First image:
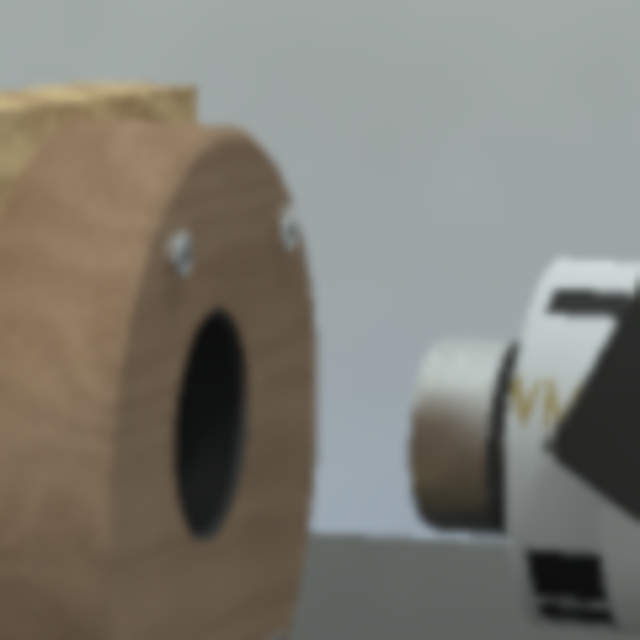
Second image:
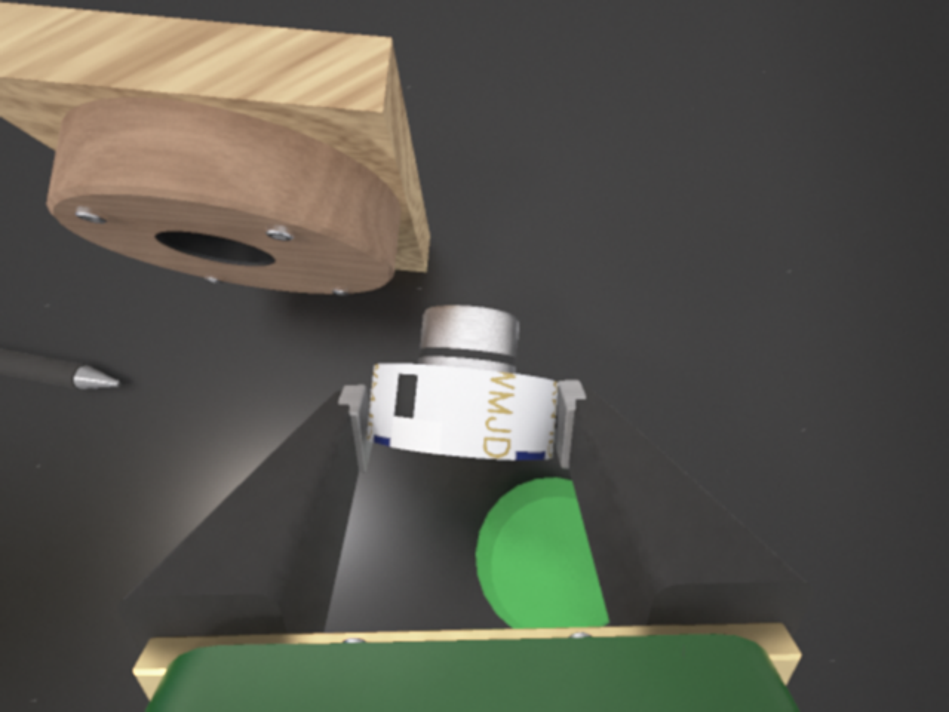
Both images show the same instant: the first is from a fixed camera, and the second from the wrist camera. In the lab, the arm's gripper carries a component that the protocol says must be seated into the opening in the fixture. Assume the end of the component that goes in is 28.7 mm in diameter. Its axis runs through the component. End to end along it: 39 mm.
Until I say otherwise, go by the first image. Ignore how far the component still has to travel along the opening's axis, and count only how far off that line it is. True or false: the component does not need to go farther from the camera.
True
